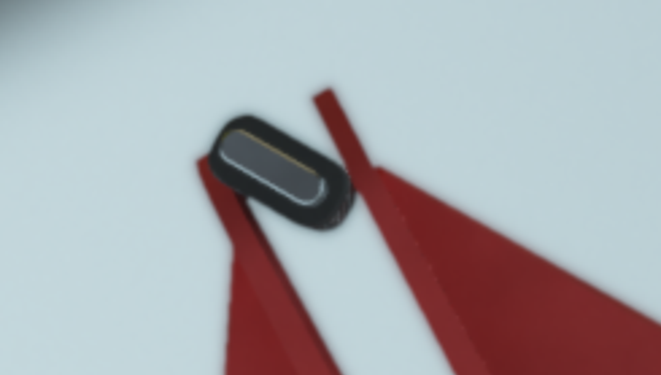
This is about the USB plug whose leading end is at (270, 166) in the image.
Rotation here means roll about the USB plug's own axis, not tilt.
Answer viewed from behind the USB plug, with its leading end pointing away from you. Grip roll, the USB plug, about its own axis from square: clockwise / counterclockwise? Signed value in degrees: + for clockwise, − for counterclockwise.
+31
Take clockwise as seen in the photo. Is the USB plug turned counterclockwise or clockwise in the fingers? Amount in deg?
31° counterclockwise
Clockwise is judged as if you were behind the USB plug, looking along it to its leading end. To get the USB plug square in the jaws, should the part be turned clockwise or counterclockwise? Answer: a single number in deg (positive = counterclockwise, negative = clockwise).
+31
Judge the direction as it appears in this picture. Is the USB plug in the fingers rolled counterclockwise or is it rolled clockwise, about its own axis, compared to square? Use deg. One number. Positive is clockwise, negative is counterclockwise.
-31
